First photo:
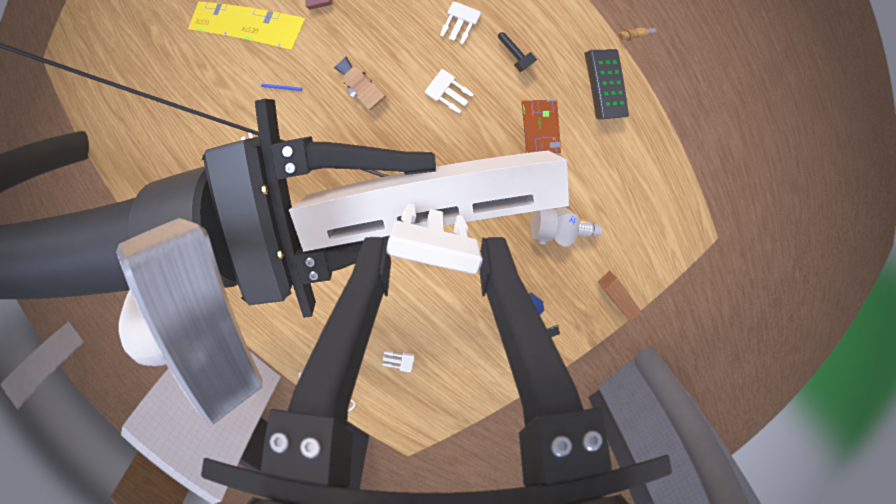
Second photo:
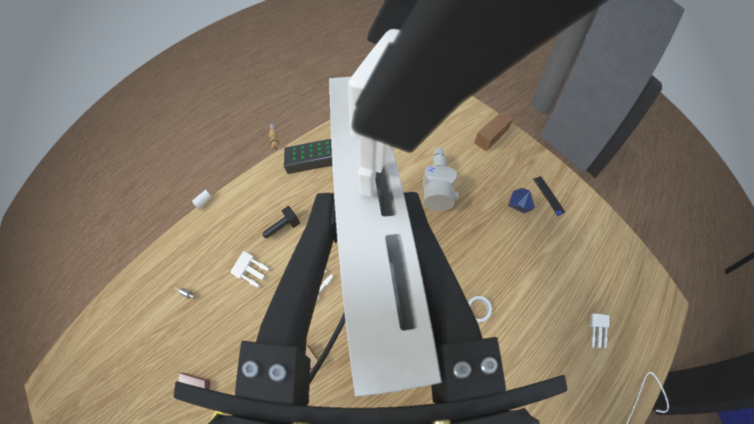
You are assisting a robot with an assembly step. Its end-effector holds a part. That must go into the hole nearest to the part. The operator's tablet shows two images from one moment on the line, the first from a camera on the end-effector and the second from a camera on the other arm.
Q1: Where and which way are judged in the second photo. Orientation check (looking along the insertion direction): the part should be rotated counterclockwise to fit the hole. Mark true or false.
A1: True
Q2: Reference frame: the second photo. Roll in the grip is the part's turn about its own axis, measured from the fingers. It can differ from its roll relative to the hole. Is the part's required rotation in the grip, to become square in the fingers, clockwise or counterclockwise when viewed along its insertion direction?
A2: Counterclockwise
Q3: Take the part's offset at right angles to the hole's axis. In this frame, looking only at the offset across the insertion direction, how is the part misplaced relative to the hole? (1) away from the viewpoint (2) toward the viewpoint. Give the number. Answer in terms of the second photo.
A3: 1
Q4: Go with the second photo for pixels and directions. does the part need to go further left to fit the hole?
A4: no
